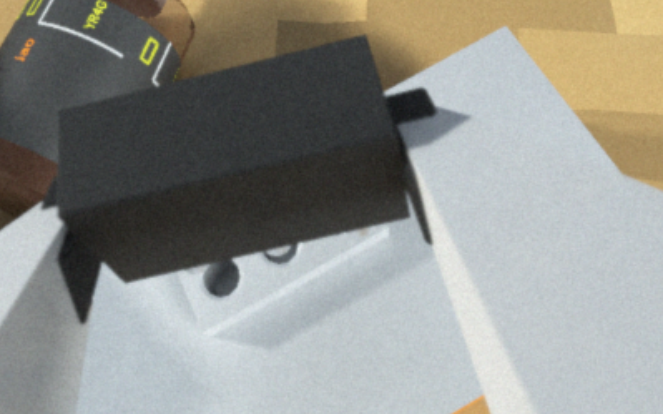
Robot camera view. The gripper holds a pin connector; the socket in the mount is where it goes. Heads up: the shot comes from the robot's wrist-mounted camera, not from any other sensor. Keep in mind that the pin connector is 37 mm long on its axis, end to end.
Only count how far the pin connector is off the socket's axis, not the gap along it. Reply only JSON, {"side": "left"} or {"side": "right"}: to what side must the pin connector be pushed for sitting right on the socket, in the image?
{"side": "left"}
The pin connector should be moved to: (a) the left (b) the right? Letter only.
a
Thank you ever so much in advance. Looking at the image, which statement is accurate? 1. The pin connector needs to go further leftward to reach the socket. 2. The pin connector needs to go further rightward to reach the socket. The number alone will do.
1
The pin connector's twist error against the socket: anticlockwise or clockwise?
The twist error is clockwise.
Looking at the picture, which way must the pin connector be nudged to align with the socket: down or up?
Up
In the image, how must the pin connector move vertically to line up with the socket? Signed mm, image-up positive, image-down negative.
+5.8 mm
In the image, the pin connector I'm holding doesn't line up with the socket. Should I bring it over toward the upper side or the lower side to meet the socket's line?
upper
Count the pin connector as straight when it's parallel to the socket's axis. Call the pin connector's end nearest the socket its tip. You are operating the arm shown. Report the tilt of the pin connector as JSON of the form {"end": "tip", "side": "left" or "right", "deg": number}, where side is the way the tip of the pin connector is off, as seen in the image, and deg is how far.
{"end": "tip", "side": "right", "deg": 3.6}
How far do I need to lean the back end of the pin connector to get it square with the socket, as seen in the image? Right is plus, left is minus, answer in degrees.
3.6°
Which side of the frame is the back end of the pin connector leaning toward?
Left
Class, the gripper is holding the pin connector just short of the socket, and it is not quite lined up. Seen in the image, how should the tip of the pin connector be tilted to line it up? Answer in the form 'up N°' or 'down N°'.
up 8.6°
